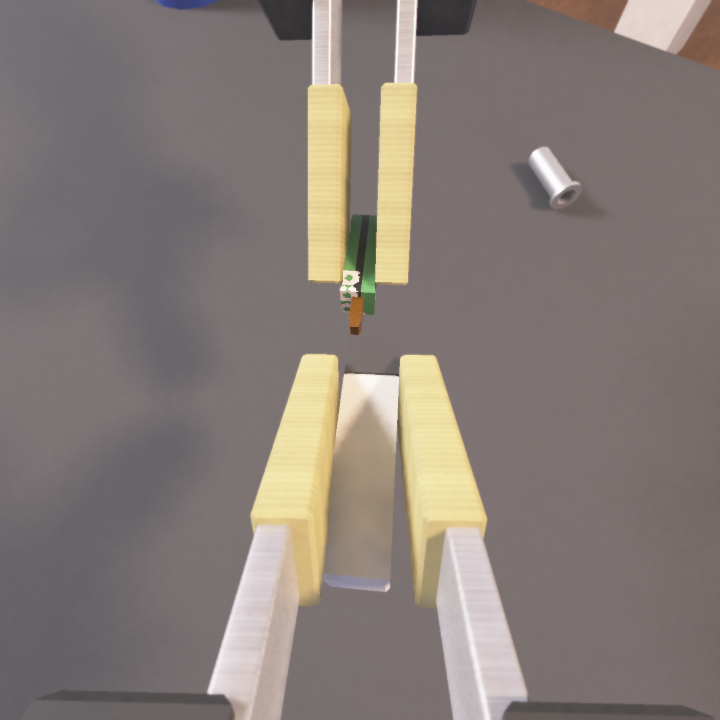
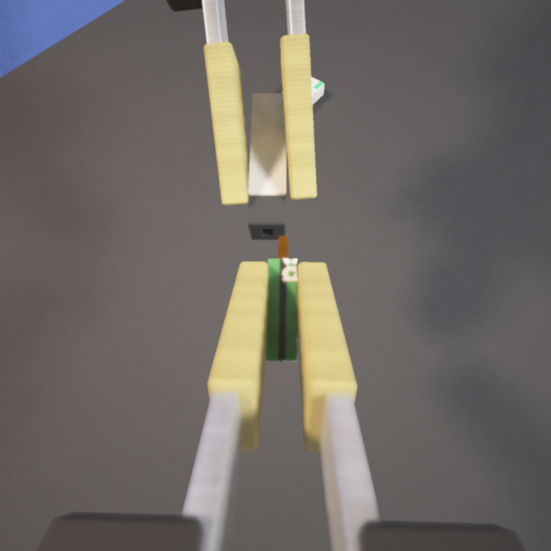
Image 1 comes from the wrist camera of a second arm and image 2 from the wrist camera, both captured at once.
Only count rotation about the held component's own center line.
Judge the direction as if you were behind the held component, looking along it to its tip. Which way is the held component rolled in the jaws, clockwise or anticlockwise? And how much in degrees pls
Anticlockwise, 3°
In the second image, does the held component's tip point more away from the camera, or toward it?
Away
